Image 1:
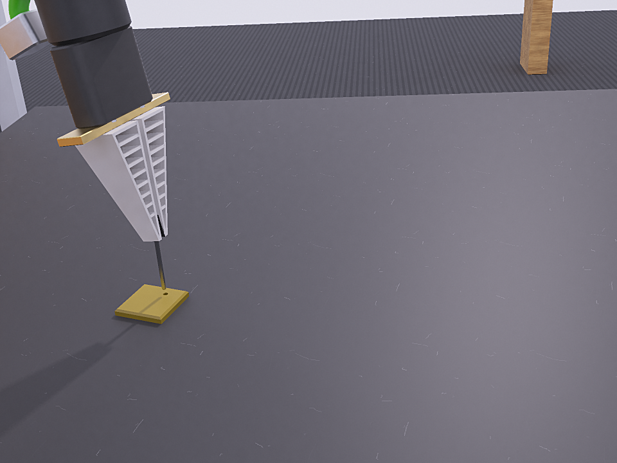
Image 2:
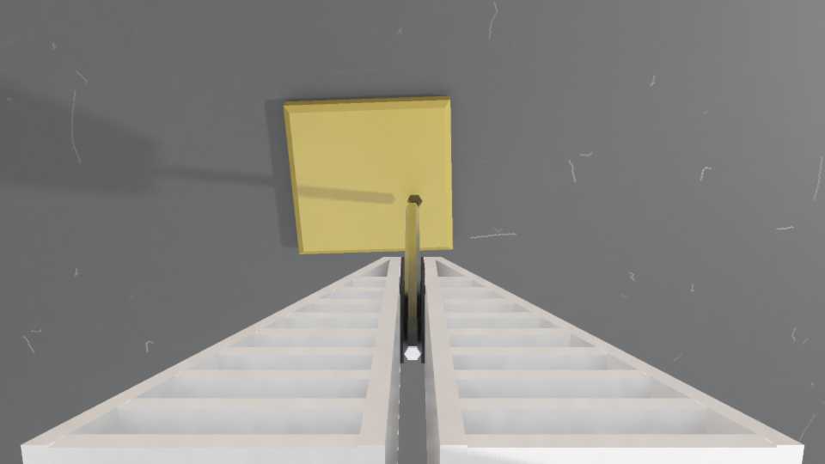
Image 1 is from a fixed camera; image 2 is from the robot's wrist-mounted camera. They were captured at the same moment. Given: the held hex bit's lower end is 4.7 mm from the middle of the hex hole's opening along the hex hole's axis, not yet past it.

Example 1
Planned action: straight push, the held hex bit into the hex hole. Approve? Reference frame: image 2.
No. Roll the held hex bit 2 degrees counterclockwise, as seen from its back end. Then guide it straight in.
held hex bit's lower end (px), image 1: x=164, y=289
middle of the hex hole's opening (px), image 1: x=165, y=293
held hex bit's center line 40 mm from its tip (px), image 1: x=156, y=244
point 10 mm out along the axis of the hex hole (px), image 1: x=163, y=283
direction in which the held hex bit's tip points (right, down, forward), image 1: [0.05, 0.89, 0.44]
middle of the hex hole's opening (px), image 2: x=414, y=201
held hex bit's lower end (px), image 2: x=412, y=207
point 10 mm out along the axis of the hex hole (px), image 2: x=414, y=216
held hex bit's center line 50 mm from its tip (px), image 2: x=412, y=304
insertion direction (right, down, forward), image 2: [0.00, -0.42, 0.91]
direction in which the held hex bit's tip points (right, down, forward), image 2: [0.00, -0.42, 0.91]
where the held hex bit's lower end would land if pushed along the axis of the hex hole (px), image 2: x=412, y=200
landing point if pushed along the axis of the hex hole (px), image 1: x=164, y=294

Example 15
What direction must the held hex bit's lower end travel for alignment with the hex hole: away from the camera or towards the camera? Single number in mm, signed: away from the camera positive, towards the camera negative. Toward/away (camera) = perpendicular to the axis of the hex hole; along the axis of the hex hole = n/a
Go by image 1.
+0.2
